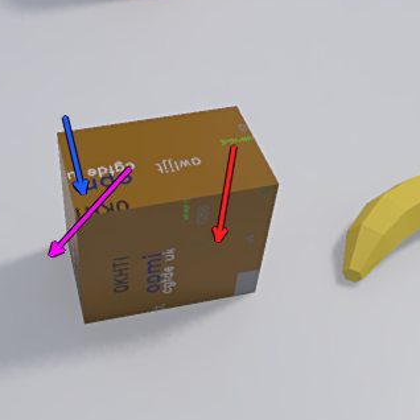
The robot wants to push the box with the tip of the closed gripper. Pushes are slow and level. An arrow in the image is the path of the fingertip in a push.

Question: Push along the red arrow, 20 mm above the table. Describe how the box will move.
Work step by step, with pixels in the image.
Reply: The push goes from (233, 147) to (218, 239).
In the image, it goes mostly down.
The center of mass is at (160, 215). Projected to the push's height, it's at (158, 241).
The push's line passes right of the center of mass.
Pushing down, right of the center of mass, turns it clockwise.
Answer: It slides, and turns clockwise by about 40° (seen from above).
